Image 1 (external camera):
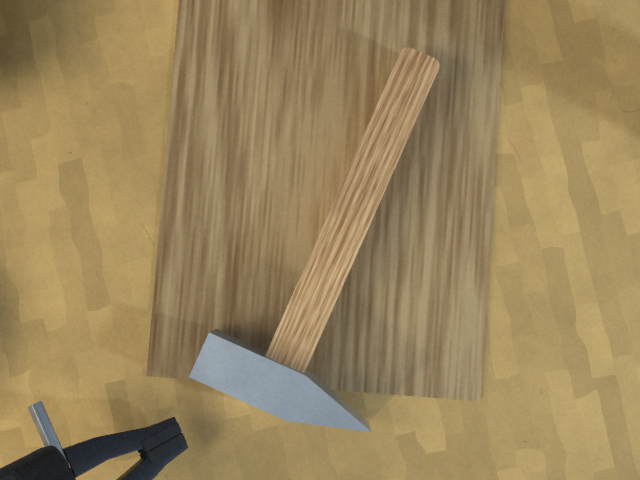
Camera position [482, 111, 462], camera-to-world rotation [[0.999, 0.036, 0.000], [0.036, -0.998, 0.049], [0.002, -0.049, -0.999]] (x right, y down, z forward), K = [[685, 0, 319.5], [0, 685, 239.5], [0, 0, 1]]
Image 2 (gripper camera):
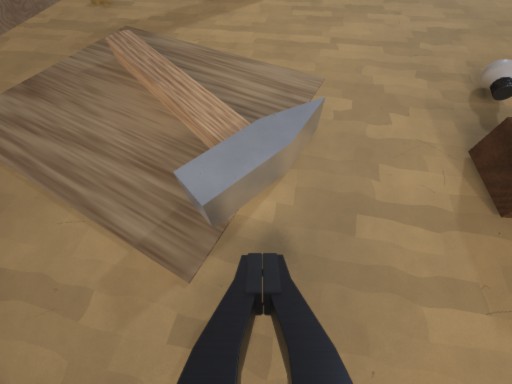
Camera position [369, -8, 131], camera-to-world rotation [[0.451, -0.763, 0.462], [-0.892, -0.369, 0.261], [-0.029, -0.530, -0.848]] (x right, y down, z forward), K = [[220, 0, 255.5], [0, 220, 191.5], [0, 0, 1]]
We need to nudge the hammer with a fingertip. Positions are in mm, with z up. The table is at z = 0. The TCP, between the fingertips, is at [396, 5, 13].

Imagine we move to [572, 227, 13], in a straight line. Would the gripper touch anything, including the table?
Yes.
